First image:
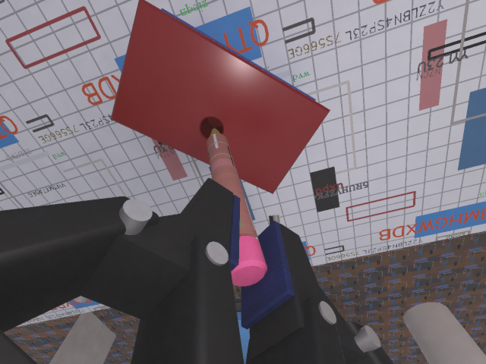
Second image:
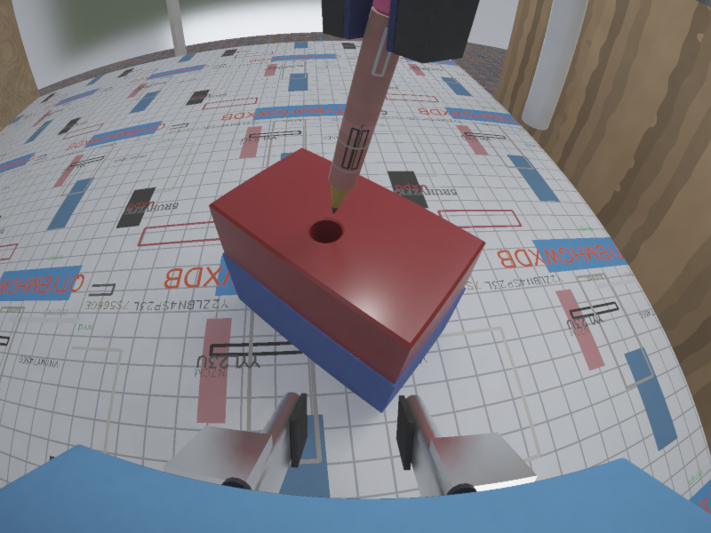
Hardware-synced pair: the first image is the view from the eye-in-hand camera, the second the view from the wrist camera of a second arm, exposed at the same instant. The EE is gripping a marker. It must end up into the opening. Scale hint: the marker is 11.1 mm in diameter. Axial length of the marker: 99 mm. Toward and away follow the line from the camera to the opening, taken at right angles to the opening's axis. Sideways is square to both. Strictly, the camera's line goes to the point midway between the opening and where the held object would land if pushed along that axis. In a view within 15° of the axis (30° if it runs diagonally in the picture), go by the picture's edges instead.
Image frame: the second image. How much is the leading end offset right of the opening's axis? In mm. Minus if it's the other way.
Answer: +3.4
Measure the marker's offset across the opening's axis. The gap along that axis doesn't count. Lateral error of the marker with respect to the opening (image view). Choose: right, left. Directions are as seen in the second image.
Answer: Right
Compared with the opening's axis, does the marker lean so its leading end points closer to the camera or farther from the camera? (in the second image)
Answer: farther
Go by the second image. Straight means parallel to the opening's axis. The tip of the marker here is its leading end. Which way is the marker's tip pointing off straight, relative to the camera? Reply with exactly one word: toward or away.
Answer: away
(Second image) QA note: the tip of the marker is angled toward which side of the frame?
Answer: Left
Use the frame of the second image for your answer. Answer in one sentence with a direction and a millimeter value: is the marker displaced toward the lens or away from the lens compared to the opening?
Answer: It is displaced 2.5 mm away from the lens.
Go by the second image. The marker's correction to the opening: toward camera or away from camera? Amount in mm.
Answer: Toward camera, 2.5 mm.
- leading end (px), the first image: x=213, y=127
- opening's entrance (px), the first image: x=211, y=129
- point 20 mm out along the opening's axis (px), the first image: x=206, y=139
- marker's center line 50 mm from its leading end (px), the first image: x=224, y=173
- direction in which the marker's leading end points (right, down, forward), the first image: [-0.19, -0.58, 0.79]
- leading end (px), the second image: x=333, y=212
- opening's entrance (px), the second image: x=325, y=229
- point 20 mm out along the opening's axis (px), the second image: x=325, y=195
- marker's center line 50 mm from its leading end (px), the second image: x=359, y=121
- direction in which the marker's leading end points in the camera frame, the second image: [-0.20, 0.49, 0.85]
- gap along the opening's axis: 8.0 mm
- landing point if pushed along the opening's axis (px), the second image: x=333, y=225
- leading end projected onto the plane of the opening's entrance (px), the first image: x=215, y=124
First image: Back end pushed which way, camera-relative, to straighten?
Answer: Toward the camera.
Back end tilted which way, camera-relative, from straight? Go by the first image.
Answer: Away from the camera.
